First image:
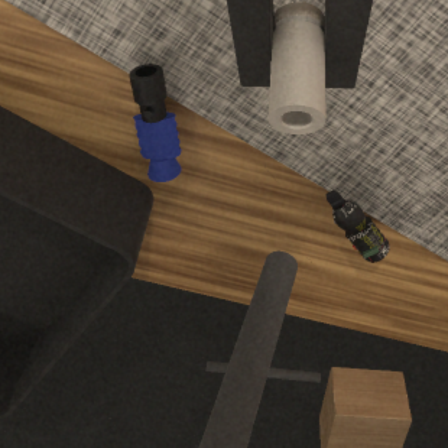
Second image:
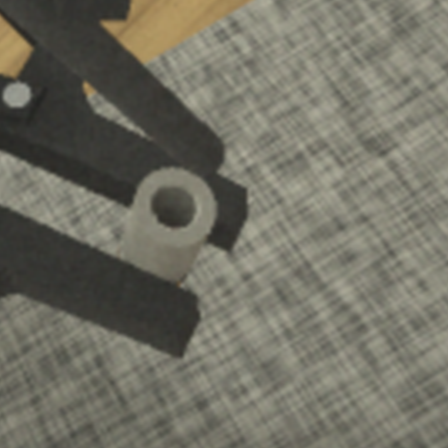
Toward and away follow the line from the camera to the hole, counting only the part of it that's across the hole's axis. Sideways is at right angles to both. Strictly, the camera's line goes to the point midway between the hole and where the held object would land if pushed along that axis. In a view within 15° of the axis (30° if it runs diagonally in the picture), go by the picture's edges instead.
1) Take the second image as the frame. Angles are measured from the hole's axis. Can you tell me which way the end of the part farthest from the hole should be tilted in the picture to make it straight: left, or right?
Right

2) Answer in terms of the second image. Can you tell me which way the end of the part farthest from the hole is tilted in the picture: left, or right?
Left

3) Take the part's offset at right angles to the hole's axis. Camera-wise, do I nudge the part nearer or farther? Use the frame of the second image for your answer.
farther

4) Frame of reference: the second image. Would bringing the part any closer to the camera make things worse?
Yes
